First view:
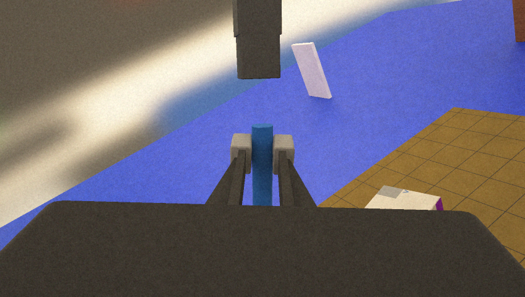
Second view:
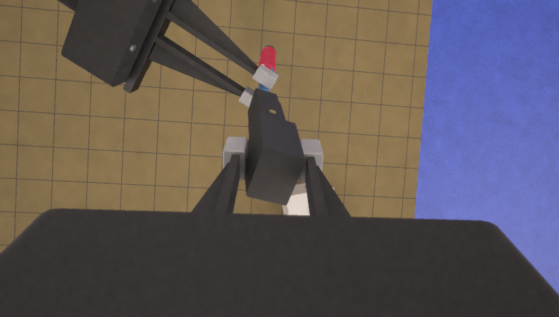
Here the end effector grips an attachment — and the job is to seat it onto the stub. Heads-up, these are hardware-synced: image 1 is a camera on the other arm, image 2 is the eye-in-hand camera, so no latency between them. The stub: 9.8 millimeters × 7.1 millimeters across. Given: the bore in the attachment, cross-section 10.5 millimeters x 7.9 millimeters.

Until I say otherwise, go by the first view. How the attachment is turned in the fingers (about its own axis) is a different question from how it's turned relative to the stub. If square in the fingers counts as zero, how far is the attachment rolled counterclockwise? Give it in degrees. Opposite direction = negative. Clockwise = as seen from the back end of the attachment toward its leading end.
-18

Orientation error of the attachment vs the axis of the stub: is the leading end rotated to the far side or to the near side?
near side
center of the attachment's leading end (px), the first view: (258, 78)
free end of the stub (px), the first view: (262, 125)
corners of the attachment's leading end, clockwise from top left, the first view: (237, 78), (273, 77), (281, 78), (241, 79)
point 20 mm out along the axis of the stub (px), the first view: (262, 80)
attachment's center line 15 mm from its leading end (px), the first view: (257, 42)
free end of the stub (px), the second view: (262, 96)
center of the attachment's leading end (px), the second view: (262, 103)
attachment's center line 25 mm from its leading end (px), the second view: (264, 118)
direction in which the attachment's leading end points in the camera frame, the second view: [-0.10, -0.46, 0.88]
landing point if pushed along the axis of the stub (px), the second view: (263, 93)
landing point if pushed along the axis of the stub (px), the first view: (258, 125)

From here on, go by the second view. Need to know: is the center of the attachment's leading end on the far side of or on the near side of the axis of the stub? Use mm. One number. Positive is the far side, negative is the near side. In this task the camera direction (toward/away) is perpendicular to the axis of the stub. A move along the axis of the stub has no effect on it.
-1.6

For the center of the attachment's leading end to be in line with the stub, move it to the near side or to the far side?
far side
